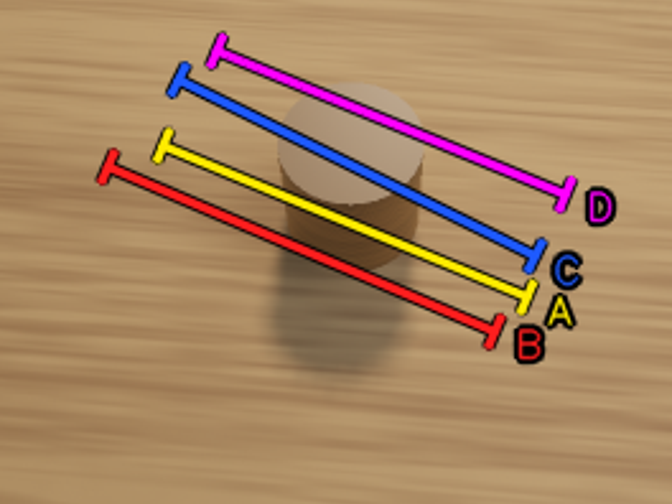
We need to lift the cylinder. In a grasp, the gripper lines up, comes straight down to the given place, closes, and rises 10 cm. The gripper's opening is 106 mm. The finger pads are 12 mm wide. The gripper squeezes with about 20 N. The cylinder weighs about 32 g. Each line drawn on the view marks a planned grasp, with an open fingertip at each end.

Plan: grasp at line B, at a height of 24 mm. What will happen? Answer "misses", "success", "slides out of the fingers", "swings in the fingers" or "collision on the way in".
misses
